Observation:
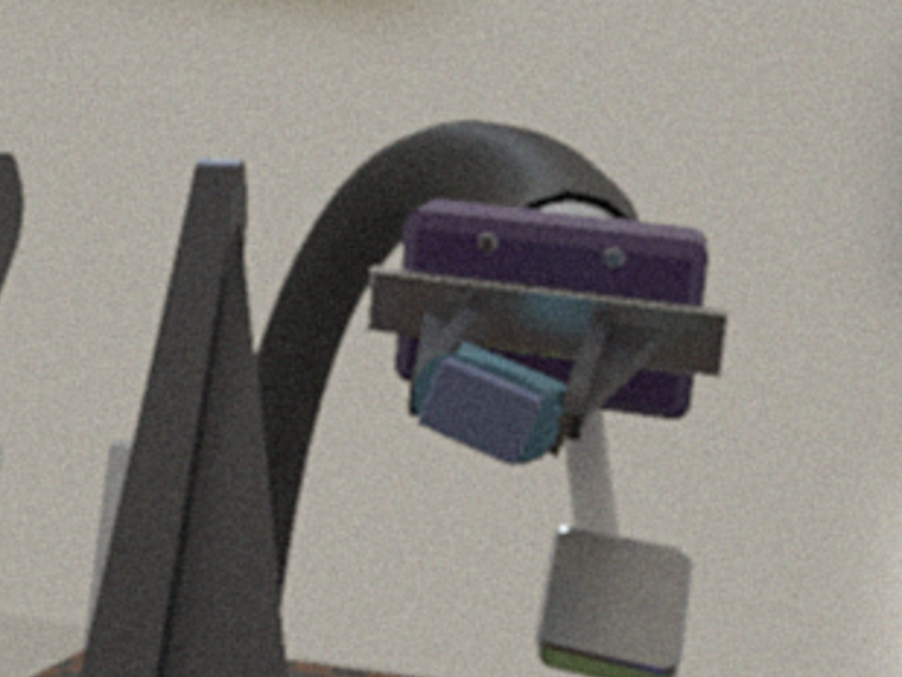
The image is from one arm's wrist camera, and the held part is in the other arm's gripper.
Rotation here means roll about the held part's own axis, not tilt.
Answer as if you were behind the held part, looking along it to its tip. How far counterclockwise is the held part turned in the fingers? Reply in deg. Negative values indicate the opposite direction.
15
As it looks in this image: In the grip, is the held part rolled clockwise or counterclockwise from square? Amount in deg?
clockwise, 15°
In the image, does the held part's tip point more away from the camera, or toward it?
toward
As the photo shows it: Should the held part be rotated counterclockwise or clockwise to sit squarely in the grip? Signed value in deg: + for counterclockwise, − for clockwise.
15
